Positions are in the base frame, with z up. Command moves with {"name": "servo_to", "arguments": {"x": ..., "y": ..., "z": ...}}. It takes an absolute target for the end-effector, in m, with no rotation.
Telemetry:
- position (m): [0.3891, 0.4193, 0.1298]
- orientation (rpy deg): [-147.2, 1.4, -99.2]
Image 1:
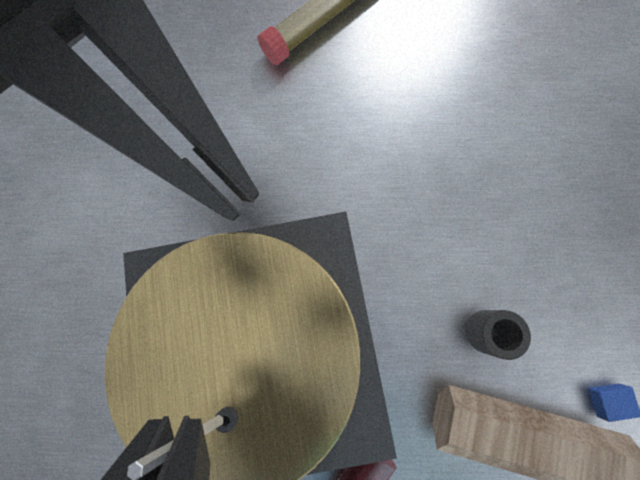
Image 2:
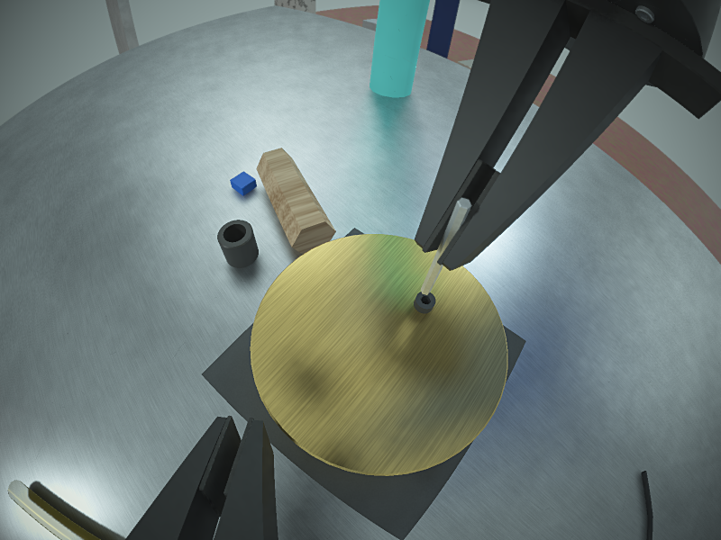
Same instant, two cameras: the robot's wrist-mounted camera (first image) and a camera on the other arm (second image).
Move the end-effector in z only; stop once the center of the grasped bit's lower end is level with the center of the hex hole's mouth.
{"name": "servo_to", "arguments": {"x": 0.3891, "y": 0.4193, "z": 0.1200}}

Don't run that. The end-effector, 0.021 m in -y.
{"name": "servo_to", "arguments": {"x": 0.3891, "y": 0.3983, "z": 0.1298}}

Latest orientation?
[-147.2, 1.4, -99.2]
